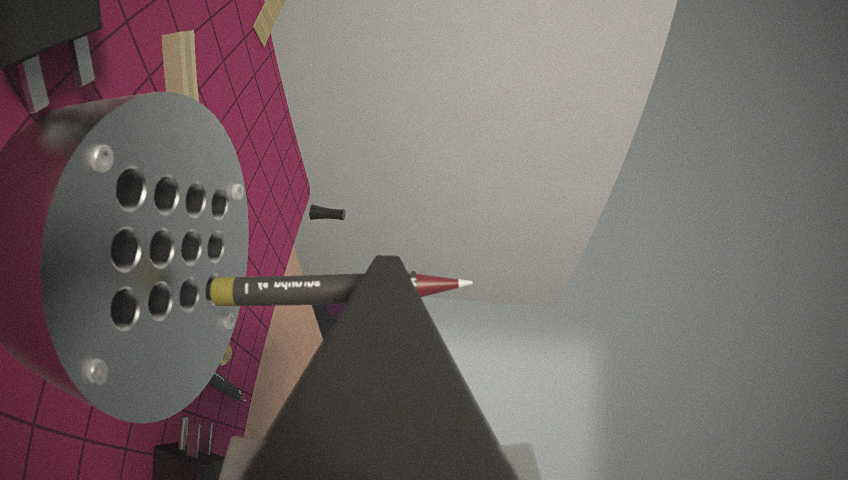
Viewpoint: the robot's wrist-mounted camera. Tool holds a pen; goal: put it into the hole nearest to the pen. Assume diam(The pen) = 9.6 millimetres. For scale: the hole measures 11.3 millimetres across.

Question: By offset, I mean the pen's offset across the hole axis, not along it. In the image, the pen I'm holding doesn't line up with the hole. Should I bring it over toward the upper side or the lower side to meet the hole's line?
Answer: lower
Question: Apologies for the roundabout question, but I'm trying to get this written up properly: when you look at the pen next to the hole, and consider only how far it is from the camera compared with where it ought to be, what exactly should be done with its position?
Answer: Move it farther from the camera
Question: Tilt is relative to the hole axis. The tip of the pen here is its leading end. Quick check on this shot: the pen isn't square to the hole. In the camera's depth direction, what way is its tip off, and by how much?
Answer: Toward the camera, 7.0°
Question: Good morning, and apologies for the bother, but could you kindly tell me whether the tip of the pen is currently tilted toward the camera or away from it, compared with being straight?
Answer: Toward
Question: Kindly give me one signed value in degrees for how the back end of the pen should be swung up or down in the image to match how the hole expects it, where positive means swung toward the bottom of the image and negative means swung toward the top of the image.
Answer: +9.4°
